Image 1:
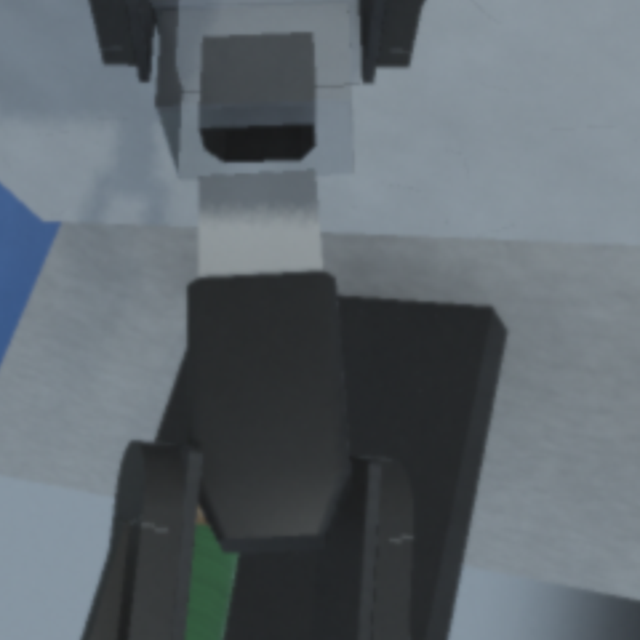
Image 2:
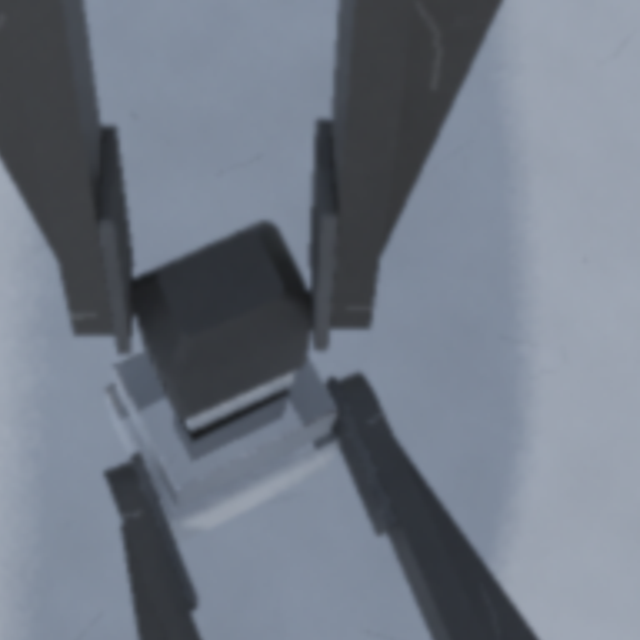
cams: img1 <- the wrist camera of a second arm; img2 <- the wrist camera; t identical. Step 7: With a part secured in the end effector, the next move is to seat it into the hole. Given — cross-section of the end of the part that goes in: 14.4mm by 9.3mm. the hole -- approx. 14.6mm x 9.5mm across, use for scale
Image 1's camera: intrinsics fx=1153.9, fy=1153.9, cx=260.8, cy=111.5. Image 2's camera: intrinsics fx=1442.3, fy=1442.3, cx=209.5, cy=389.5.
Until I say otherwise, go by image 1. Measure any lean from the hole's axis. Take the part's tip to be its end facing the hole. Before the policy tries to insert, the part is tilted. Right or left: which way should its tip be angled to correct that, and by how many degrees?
Right, 3 degrees
